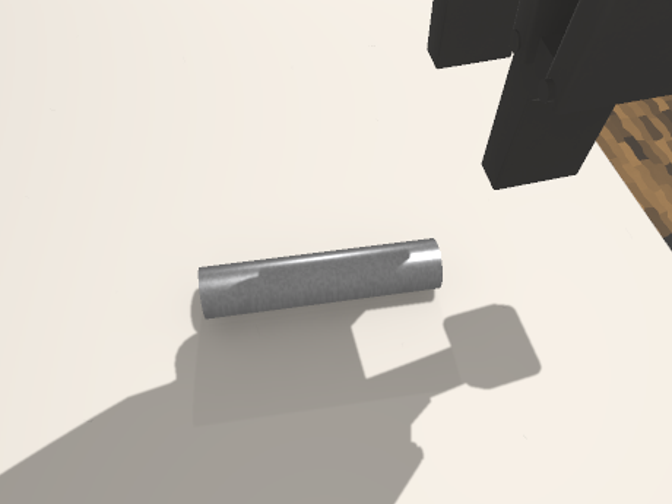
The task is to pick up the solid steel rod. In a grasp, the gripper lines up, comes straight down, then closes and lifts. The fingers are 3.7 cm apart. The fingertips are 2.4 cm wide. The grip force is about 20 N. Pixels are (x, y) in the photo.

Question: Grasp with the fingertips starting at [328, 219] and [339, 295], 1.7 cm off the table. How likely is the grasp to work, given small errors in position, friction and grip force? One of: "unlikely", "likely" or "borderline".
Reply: borderline
